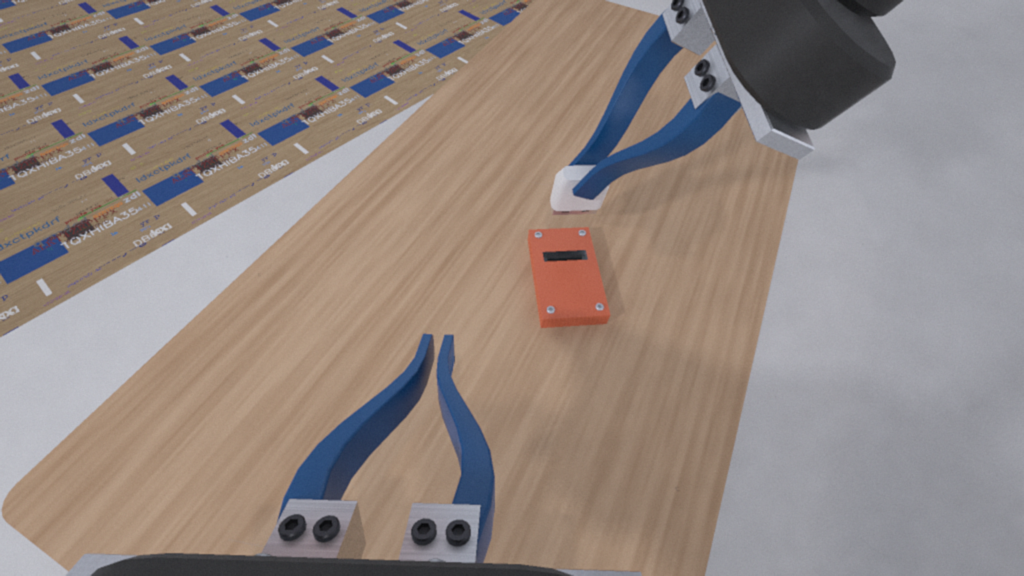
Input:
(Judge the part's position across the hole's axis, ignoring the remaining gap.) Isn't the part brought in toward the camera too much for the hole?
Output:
No
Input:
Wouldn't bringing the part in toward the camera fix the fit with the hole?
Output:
Yes
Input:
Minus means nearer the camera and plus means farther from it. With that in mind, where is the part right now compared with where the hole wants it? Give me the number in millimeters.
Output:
+17.6 mm
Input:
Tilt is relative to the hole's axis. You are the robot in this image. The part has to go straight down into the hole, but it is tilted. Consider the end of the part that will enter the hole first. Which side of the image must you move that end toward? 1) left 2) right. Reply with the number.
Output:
2
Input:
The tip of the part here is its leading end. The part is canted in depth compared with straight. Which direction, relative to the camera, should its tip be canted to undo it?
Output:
Toward the camera
